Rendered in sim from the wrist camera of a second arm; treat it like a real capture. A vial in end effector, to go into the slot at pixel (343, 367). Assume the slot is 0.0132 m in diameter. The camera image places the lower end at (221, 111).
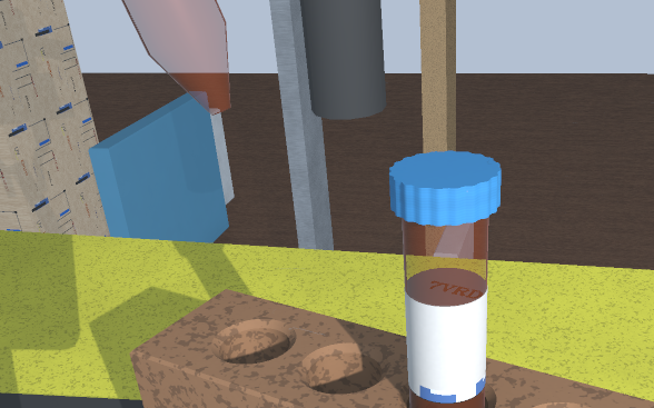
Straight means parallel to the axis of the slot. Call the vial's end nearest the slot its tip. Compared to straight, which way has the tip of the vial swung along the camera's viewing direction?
Toward the camera
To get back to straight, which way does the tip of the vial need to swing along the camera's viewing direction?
Away from the camera
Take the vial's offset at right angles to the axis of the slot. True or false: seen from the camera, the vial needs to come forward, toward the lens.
True
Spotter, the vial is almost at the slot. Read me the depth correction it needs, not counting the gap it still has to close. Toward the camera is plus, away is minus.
+6.1 mm
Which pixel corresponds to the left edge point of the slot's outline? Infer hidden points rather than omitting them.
(305, 372)
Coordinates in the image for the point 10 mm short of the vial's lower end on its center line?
(190, 44)
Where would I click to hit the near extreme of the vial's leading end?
(220, 112)
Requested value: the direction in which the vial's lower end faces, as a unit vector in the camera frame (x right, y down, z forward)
[0.37, 0.85, 0.38]
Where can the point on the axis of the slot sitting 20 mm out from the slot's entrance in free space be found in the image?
(333, 263)
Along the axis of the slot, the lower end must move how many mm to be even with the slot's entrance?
44.0 mm
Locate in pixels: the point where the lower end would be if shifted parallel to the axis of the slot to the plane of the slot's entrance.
(261, 359)
